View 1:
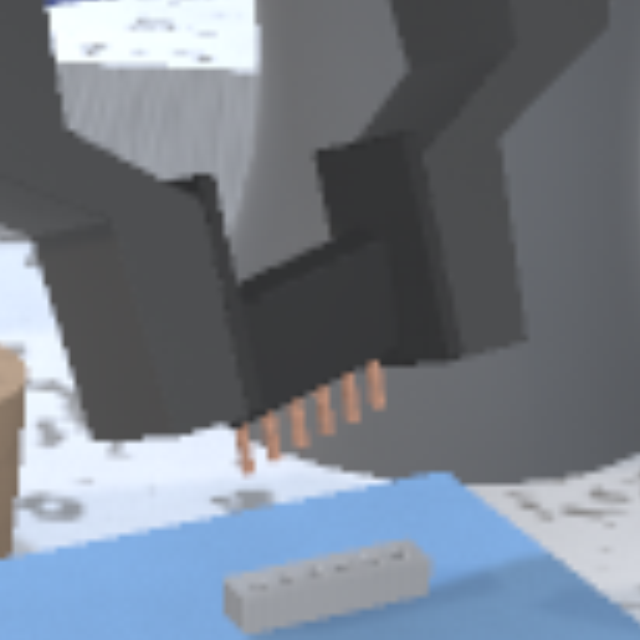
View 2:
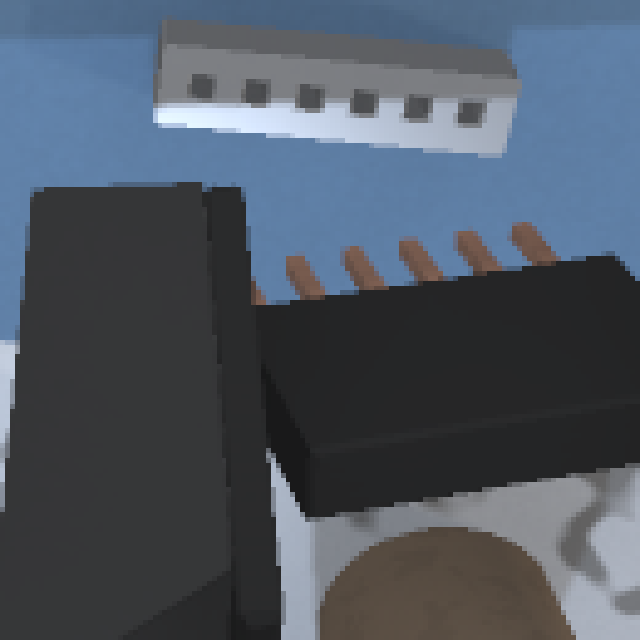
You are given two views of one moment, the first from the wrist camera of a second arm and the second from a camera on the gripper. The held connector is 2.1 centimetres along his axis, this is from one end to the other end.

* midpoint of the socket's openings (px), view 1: (328, 568)
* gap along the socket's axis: 1.45 cm

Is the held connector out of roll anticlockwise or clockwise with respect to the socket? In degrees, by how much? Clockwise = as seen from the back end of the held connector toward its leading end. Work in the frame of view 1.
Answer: anticlockwise, 7.9°

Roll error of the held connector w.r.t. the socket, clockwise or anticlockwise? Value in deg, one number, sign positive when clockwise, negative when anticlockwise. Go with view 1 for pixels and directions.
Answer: -7.9
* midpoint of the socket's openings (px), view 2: (337, 101)
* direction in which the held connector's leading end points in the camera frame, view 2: [-0.23, -0.57, 0.79]

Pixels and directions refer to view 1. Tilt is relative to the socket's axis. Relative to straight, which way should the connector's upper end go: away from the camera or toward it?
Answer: Its upper end should go away from the camera.

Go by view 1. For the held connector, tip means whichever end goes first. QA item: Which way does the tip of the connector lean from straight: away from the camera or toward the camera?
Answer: The tip leans 6.9° away from the camera.
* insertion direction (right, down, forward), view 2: [-0.02, -0.57, 0.82]

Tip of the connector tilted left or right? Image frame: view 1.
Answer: Right

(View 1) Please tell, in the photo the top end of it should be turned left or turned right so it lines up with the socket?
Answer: right
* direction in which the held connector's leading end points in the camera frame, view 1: [0.14, 0.88, 0.46]
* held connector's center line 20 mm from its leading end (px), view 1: (289, 274)
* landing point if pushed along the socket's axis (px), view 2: (348, 140)
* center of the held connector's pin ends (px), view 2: (379, 250)

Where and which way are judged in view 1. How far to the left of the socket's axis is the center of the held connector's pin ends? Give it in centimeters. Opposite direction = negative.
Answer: +0.24

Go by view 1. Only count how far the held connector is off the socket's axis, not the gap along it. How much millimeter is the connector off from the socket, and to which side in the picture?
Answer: 2.4 mm to the left

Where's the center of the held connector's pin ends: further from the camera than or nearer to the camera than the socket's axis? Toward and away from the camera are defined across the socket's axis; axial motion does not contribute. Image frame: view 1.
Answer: further

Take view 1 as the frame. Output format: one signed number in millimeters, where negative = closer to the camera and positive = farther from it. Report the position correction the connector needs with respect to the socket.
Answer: -1.6
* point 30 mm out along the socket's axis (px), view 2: (407, 355)
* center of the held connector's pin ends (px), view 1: (314, 439)
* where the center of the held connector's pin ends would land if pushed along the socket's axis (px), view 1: (307, 559)
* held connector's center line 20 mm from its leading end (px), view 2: (516, 447)
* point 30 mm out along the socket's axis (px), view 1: (345, 311)

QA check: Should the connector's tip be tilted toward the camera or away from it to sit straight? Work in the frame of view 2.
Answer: The tip should be tilted 4.4° away from the camera.

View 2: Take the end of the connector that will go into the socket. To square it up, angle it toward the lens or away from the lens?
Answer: Away from the lens

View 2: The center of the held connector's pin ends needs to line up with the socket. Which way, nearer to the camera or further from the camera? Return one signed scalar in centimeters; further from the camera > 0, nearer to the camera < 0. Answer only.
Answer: -0.29
